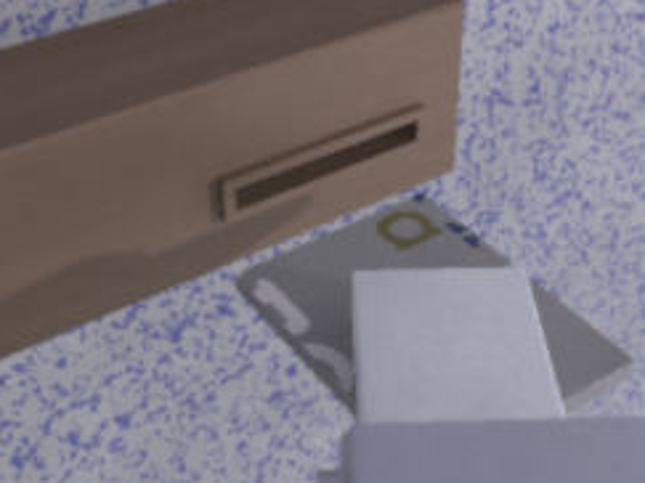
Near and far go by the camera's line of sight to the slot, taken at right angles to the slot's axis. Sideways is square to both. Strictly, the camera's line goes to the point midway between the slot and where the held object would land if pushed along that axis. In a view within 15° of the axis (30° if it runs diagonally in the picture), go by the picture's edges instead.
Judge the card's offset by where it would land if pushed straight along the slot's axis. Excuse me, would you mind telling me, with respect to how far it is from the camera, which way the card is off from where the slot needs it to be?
Too near the camera
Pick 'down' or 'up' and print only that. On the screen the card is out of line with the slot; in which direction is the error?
down
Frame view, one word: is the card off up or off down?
down
